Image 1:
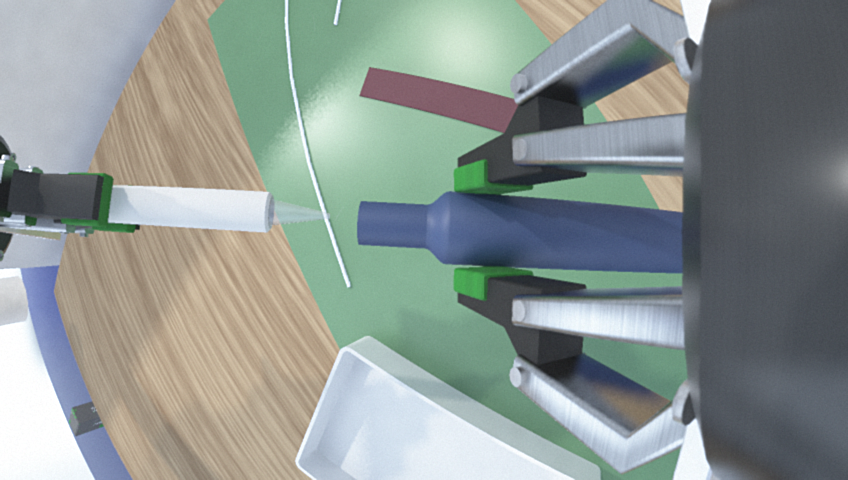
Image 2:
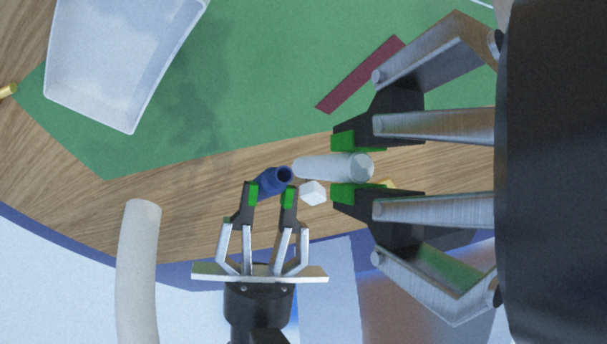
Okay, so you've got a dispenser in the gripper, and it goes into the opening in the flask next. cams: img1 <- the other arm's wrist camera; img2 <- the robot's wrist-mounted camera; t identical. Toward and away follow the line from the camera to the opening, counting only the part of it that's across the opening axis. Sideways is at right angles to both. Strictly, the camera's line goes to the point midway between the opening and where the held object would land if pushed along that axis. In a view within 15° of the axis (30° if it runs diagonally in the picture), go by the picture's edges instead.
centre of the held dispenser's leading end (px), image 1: [330, 216]
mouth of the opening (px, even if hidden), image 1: [360, 223]
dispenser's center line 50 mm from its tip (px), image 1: [182, 207]
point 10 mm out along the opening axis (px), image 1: [328, 221]
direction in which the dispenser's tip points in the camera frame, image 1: [0.97, 0.06, 0.22]
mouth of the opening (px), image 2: [284, 174]
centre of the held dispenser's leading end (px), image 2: [291, 167]
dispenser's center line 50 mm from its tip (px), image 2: [322, 167]
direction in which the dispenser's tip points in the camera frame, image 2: [-0.36, -0.02, 0.93]
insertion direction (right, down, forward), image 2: [-0.36, 0.18, 0.92]
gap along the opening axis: 10.4 mm
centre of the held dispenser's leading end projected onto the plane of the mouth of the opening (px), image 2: [286, 170]
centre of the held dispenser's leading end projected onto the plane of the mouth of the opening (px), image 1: [362, 217]
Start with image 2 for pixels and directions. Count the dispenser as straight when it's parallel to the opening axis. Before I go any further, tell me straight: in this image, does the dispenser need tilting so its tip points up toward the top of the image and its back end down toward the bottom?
No
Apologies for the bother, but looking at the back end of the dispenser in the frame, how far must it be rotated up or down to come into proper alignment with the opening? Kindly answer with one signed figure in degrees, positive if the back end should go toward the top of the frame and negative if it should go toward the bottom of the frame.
+9.6°
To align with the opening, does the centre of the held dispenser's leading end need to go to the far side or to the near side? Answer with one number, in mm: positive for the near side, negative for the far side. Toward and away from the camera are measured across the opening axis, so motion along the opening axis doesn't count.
3.4
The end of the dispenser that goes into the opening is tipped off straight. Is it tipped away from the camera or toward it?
away
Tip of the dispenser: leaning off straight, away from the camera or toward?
Away
